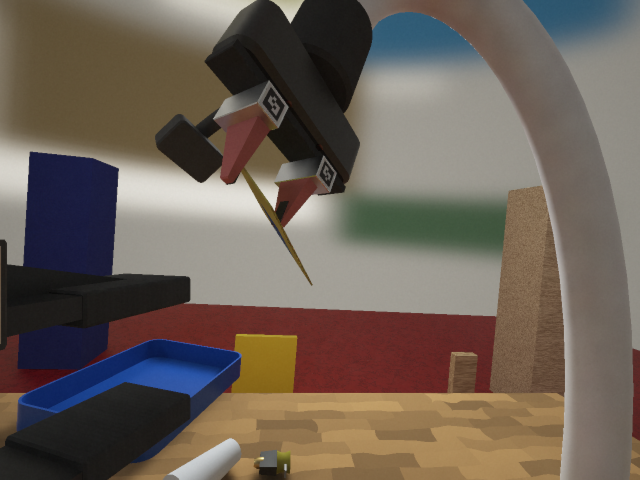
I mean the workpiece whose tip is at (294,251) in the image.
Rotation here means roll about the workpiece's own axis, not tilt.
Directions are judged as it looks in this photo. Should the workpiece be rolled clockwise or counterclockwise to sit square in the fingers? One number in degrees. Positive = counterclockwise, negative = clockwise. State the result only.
16
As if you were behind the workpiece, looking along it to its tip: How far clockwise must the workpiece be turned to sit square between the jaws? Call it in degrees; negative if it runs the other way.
16
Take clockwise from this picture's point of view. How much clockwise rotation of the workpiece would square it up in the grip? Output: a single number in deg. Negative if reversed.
-16
